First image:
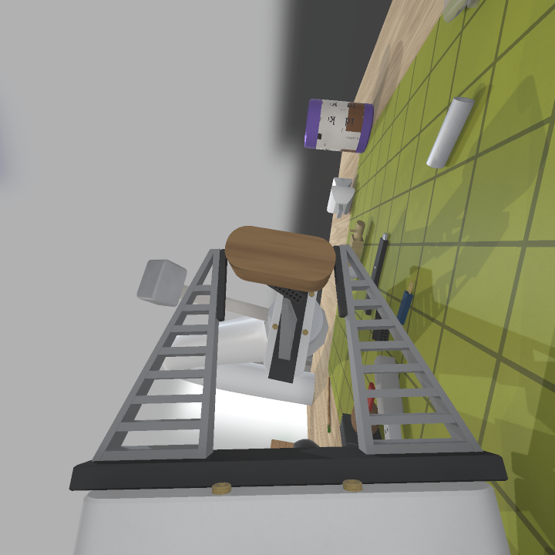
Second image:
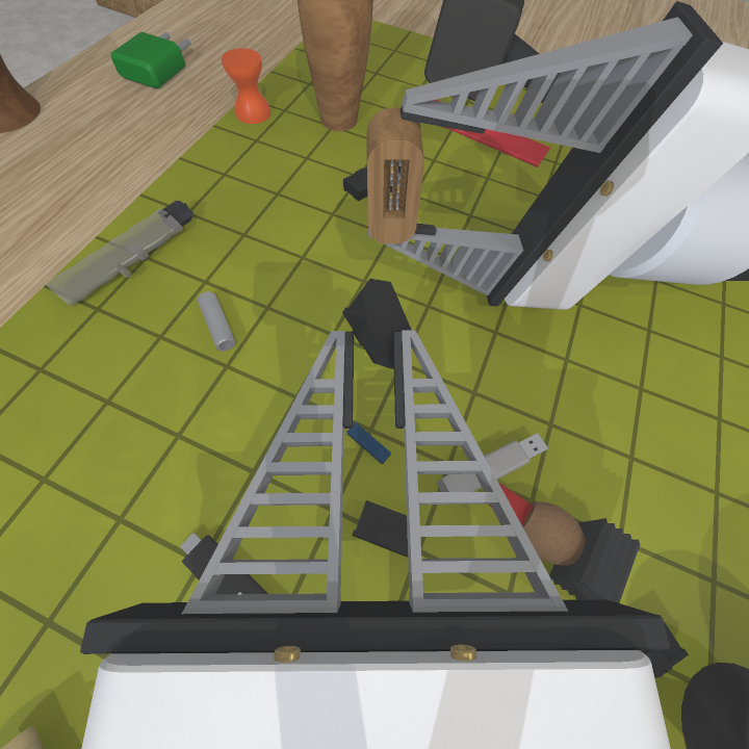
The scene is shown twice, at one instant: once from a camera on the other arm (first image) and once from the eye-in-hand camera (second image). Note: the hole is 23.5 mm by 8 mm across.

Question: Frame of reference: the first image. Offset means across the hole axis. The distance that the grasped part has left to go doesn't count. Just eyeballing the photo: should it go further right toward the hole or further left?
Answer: It should go further left.
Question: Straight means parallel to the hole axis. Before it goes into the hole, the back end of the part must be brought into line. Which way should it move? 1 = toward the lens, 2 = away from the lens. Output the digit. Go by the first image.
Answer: 1
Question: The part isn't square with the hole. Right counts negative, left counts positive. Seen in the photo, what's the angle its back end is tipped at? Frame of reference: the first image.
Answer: -10°
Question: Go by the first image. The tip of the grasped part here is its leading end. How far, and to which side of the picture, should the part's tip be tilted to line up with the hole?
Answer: 10° to the right
